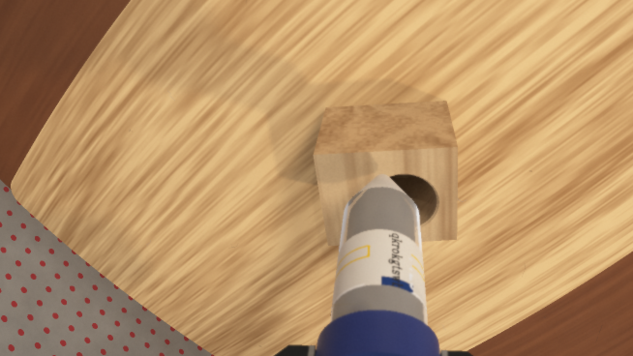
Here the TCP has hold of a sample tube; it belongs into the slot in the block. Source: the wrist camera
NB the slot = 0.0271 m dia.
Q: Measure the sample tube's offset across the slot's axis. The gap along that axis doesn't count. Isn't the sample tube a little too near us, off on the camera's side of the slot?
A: Yes

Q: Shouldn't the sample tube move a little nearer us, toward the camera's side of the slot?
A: No

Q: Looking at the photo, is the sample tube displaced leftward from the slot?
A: Yes

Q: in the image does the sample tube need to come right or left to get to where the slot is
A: right

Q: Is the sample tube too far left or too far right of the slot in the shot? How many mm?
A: Left, 8.1 mm
